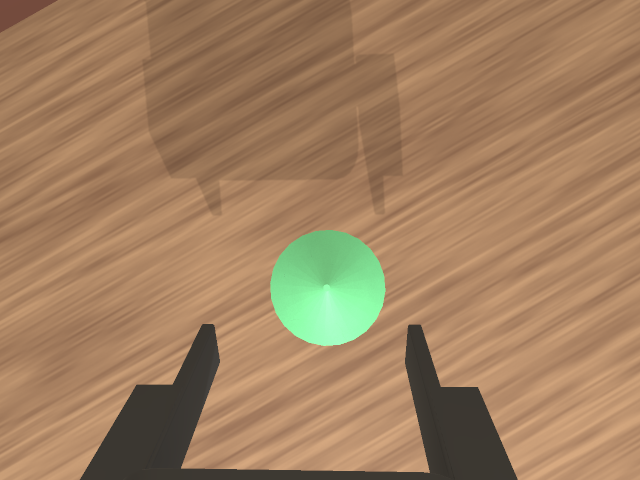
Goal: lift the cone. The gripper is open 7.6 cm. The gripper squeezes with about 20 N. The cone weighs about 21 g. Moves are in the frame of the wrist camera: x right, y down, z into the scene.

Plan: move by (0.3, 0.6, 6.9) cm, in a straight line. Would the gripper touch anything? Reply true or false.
true

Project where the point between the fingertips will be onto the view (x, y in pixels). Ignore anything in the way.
(318, 324)
